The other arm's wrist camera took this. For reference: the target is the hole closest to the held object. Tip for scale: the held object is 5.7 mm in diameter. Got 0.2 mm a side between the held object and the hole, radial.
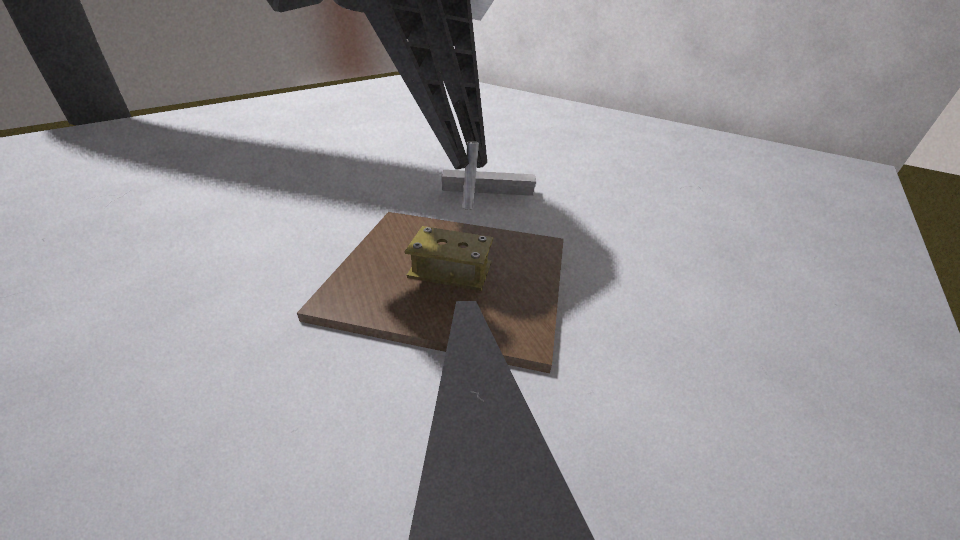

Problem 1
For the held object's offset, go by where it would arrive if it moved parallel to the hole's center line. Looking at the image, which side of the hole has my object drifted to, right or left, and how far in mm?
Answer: Right, 2 mm

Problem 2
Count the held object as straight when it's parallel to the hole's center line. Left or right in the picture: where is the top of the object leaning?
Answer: Right

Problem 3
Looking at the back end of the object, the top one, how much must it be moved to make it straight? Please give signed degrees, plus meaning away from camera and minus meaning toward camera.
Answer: -9°

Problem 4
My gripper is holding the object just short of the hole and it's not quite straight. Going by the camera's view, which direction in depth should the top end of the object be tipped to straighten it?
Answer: Toward the camera

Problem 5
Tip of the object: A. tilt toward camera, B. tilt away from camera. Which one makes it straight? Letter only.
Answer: B
